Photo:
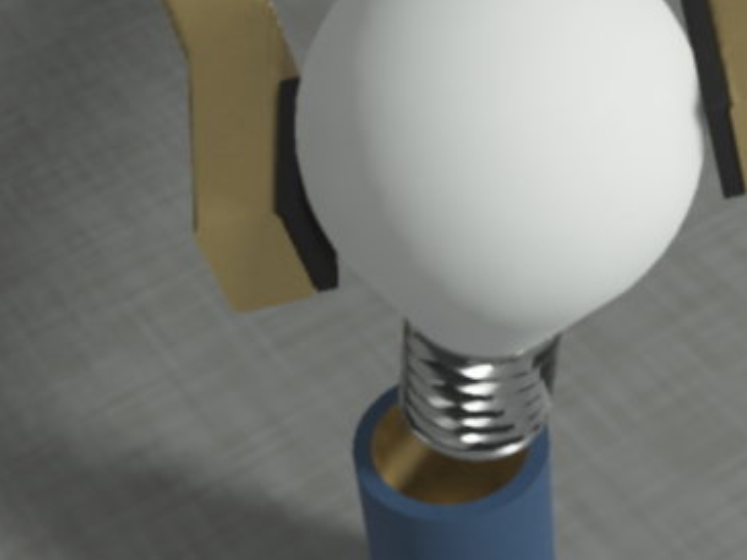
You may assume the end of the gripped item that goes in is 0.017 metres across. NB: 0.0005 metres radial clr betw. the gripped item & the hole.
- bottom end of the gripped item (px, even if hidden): [474, 406]
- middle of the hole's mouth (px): [450, 442]
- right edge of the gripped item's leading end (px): [543, 404]
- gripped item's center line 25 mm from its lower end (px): [490, 239]
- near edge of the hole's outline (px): [456, 504]
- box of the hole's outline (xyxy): [372, 383, 529, 505]
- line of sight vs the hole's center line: 40°
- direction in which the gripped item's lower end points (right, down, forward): [-0.08, 0.67, 0.74]
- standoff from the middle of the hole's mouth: 7.7 mm
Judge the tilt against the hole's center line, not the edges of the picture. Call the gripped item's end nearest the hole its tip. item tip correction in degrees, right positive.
7
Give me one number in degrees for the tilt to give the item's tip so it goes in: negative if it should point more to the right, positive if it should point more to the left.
-7°
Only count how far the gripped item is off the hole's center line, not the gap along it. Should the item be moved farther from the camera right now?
Yes
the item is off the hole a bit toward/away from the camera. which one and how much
toward, 1.6 mm
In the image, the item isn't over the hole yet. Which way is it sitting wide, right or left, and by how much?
Right, 3.1 mm
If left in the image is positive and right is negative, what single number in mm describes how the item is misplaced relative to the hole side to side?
-3.1 mm
